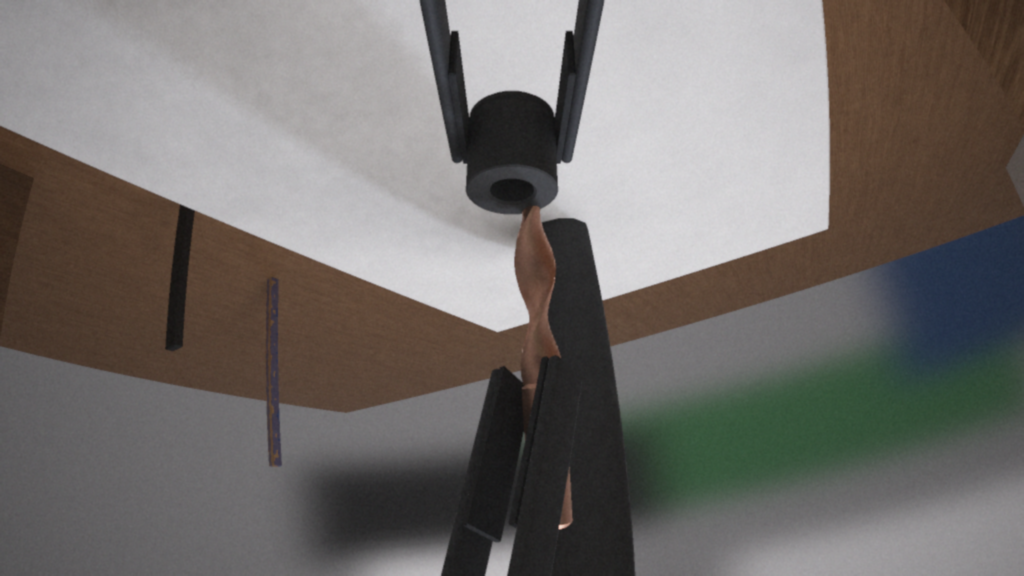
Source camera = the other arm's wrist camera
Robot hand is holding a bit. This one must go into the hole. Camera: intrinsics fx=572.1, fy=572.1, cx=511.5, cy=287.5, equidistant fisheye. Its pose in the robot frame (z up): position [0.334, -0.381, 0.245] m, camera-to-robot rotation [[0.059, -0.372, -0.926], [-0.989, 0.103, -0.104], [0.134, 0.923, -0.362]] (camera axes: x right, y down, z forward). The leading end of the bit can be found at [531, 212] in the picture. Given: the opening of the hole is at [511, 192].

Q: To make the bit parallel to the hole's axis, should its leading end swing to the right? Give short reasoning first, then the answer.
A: Leading end at [531, 212]
30 mm back along its center line: [539, 328]
If it were straight, that would be at [532, 323]
The difference has a component of 6.9 px to the right
At about 4.15 px/mm, that's 6.9 / 4.15 = 1.7 mm
Its back end leans asin(1.7 / 30) = 3° that way, so its leading end points to the left
=> yes
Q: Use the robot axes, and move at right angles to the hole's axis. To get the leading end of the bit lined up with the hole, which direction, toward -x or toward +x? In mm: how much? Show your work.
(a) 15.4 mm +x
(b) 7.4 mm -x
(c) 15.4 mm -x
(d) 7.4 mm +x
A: Move to the right ≈ -4.7 mm, along [0.08, -0.99, 0.13]
Move further from the camera ≈ -7.8 mm, along [-1.00, -0.08, 0.02]
x: -4.7 × 0.08 + -7.8 × -1.0 = 7.4 mm
=> d
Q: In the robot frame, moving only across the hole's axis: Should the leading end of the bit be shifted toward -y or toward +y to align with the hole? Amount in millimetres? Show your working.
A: Move to the right ≈ -4.7 mm, along [0.08, -0.99, 0.13]
Move further from the camera ≈ -7.8 mm, along [-1.00, -0.08, 0.02]
y: -4.7 × -0.99 + -7.8 × -0.08 = 5.3 mm
=> 5.3 mm +y
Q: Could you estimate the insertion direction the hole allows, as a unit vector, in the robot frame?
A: [-0.01, -0.14, -0.99]
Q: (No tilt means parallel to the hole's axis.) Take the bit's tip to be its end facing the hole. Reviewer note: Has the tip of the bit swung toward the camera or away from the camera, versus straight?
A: The tip has swung 12° toward the camera.
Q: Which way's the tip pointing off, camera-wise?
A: Toward the camera.
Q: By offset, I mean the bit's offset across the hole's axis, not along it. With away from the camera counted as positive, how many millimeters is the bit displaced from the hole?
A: 7.8 mm
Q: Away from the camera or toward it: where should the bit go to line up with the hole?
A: Toward it
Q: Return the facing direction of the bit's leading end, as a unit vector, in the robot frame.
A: [0.19, -0.06, -0.98]
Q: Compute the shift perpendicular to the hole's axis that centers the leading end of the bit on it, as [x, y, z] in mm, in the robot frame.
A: [7.4, 5.3, -0.8]
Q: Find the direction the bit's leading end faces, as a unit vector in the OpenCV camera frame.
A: [-0.06, -0.98, 0.18]
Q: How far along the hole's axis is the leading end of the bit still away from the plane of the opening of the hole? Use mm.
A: 1.2 mm
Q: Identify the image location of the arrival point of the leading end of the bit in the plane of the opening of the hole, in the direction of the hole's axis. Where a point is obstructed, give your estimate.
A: [530, 208]
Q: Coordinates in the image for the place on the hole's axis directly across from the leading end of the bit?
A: [511, 196]
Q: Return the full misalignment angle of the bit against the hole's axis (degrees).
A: 13
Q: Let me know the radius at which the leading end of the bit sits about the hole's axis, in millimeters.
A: 9.1
